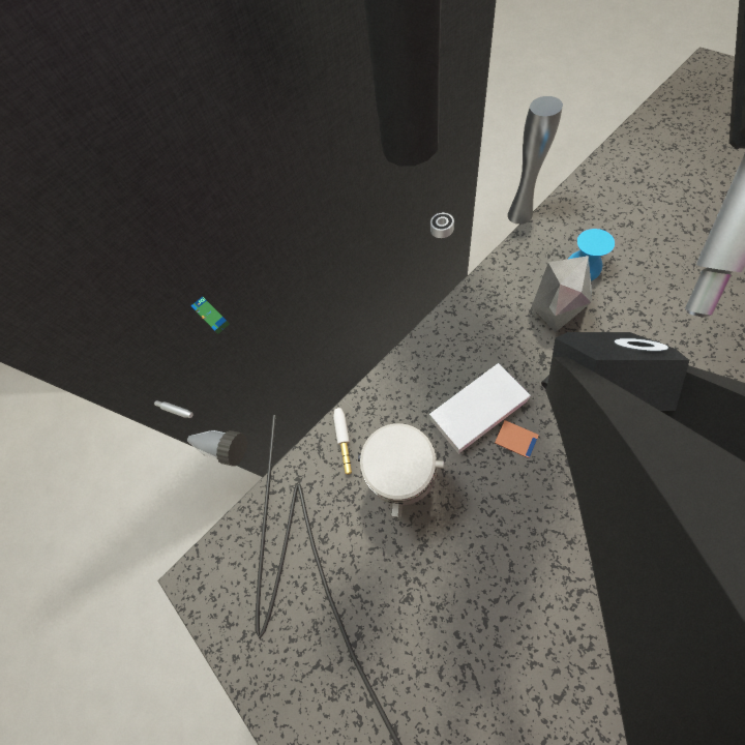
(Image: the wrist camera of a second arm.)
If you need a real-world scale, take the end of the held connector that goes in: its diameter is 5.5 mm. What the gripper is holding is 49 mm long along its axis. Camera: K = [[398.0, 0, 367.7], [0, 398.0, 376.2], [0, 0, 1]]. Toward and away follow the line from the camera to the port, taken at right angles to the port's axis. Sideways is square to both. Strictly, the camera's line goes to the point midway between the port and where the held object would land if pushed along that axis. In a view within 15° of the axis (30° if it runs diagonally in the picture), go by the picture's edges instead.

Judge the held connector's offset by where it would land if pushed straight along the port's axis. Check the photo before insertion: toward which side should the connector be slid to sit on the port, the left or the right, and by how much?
The left, 9.7 mm

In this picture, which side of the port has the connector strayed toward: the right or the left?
It has strayed toward the right.

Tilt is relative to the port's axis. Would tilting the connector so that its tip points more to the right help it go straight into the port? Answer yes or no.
yes
